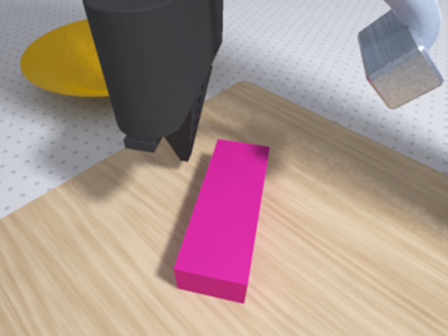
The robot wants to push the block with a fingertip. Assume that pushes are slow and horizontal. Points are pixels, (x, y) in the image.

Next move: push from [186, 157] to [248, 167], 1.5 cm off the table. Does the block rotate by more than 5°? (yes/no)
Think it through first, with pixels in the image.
In the image, it goes mostly right.
The center of mass is at [229, 209].
The push's line passes above the center of mass.
Pushing right, above the center of mass, turns it clockwise.
Answer: yes
